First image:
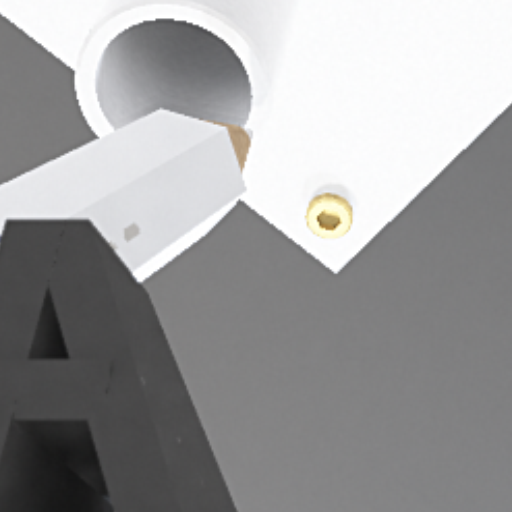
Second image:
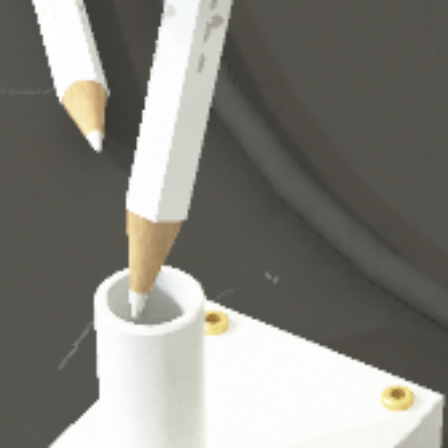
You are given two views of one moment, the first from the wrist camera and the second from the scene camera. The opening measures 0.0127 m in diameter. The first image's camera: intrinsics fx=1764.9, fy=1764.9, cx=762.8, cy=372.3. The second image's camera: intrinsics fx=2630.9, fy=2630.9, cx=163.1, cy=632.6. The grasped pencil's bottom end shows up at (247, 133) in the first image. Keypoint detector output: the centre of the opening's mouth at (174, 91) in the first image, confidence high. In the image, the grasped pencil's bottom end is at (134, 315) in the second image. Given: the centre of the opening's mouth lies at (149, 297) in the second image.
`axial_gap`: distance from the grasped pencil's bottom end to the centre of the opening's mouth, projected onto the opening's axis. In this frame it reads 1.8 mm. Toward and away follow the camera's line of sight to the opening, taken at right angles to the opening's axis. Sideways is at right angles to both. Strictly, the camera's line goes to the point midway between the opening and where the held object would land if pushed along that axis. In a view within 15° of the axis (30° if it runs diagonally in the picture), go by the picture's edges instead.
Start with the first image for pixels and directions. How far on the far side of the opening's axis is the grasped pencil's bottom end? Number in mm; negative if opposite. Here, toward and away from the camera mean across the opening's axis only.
1
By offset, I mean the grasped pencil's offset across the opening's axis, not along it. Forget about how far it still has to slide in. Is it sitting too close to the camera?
No
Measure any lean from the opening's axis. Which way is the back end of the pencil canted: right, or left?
It's canted left.
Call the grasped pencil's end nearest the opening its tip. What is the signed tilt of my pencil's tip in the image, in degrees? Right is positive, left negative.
13°
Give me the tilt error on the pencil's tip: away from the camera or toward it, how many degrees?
Away from the camera, 10°
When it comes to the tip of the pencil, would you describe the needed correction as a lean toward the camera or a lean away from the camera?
Toward
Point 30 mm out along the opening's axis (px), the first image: (108, 255)
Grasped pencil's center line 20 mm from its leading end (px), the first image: (171, 179)
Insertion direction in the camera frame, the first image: [-0.13, -0.52, 0.85]
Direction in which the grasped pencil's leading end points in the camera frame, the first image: [0.00, -0.30, 0.95]
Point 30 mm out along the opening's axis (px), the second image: (143, 122)
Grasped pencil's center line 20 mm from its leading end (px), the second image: (160, 189)
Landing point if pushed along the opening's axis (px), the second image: (135, 325)
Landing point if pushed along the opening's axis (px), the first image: (249, 125)
